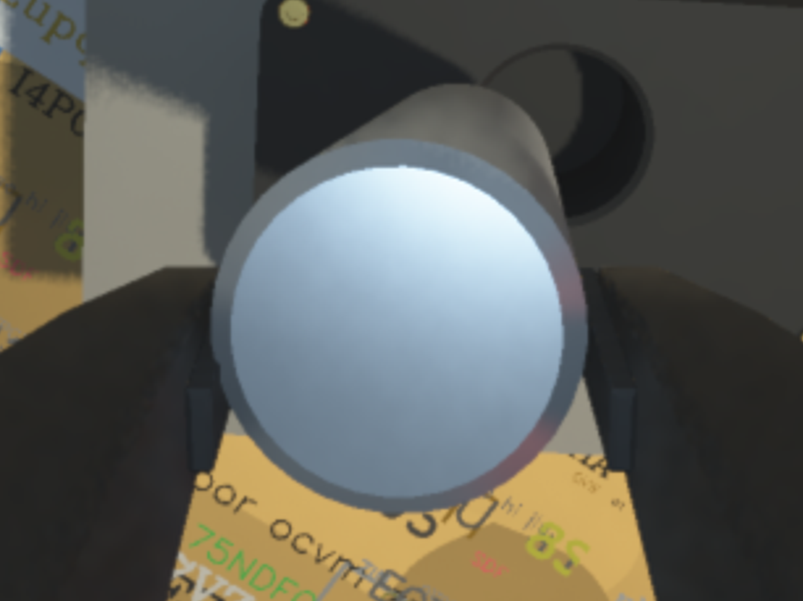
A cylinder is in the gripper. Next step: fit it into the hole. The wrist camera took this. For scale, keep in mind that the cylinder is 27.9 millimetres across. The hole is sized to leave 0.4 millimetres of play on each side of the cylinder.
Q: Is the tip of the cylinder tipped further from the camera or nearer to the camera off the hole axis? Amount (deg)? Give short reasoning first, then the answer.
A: If it were straight, the cylinder would be seen about 17° from end-on
It's seen about 6° from end-on
Its back end leans 17 - 6 = 11° nearer to the camera, so its tip points further from the camera
So: further, 11 degrees
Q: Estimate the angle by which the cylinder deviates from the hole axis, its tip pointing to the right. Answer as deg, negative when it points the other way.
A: +1
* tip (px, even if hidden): [457, 176]
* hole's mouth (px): [558, 137]
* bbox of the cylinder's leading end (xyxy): [377, 95, 538, 256]
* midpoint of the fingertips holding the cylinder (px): [411, 300]
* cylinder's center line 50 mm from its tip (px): [440, 221]
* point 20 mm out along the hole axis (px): [571, 172]
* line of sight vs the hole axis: 16 degrees
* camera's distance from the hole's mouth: 23.6 cm
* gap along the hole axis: 20.5 mm
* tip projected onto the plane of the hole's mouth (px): [453, 140]
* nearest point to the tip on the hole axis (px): [572, 173]
